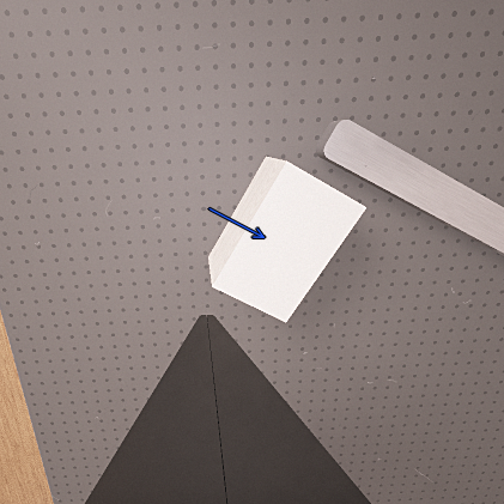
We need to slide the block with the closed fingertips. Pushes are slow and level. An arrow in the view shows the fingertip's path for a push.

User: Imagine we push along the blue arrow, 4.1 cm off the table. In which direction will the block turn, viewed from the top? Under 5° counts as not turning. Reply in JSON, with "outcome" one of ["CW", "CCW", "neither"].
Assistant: {"outcome": "neither"}
